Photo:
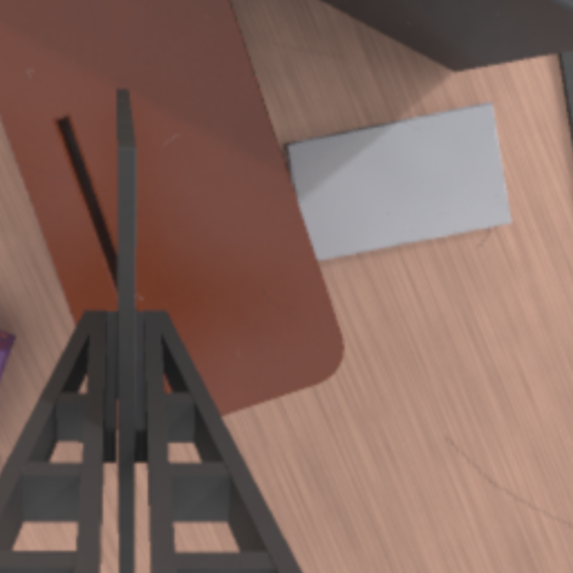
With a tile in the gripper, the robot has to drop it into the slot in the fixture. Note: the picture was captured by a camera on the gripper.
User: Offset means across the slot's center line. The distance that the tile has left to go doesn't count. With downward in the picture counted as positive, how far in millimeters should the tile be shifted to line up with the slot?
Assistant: +3.4 mm
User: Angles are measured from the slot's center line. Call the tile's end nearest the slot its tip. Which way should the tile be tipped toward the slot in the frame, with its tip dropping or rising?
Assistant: dropping
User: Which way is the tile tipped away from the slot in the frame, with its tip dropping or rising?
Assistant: rising
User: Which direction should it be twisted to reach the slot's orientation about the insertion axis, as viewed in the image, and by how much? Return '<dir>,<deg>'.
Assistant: counterclockwise,19.2
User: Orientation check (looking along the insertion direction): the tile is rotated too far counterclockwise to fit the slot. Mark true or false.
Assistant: False
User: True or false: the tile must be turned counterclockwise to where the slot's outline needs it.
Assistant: True
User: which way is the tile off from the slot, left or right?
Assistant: right
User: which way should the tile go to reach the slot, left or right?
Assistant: left
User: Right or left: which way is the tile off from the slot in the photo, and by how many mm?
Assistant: Right, 2.0 mm
